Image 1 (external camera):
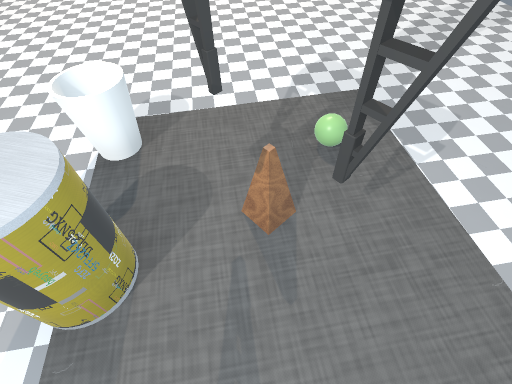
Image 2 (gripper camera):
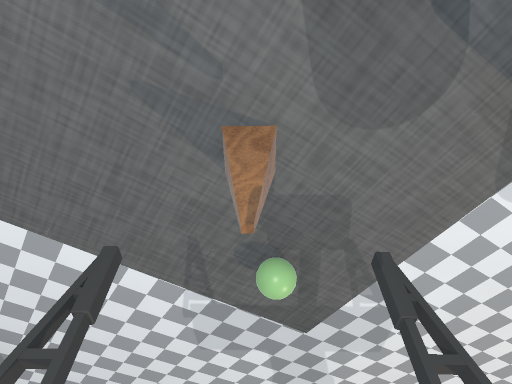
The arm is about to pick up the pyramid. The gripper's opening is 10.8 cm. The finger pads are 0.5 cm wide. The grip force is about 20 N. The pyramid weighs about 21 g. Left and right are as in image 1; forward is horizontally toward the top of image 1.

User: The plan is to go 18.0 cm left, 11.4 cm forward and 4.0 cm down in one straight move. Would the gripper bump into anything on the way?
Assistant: Yes.
